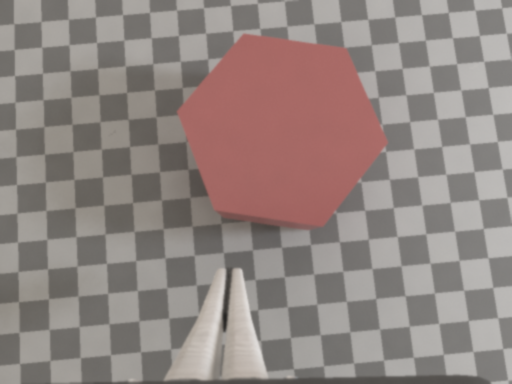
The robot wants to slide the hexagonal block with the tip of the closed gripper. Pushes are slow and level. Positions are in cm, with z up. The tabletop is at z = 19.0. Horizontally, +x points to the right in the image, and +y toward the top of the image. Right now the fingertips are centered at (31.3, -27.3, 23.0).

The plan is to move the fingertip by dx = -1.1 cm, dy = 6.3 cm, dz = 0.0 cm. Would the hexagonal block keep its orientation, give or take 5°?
No

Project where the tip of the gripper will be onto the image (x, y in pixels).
(204, 115)

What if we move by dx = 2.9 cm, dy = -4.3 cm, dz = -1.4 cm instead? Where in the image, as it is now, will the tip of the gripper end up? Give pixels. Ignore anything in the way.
(304, 382)

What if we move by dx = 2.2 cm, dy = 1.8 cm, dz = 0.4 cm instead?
(287, 227)

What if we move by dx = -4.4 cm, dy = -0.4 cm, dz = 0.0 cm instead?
(114, 286)

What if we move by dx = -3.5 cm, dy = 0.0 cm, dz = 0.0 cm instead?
(137, 276)

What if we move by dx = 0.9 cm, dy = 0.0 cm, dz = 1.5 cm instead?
(251, 279)
